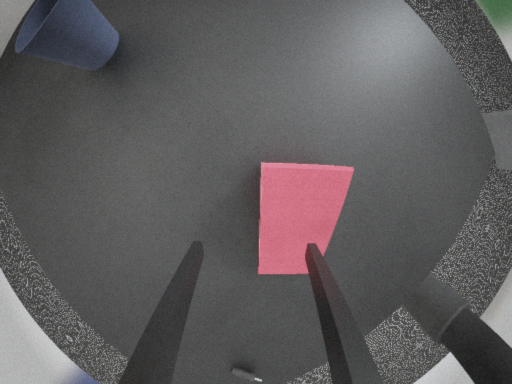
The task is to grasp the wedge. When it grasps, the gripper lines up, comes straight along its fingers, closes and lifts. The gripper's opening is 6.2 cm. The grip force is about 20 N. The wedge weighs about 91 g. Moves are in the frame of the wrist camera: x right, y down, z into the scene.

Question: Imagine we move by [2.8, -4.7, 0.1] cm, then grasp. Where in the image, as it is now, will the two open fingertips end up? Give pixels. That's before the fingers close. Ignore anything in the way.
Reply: [249, 167] and [349, 171]

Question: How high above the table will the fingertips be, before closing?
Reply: 2.5 cm

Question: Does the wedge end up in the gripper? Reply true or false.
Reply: true

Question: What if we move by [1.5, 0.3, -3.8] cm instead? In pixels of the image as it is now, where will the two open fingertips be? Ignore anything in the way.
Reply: [215, 279] and [355, 275]

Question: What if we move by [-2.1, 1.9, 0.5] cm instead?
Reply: [176, 270] and [270, 276]

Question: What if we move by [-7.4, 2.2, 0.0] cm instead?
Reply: [112, 267] and [186, 280]

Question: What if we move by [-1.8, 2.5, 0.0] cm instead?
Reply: [179, 281] and [275, 287]
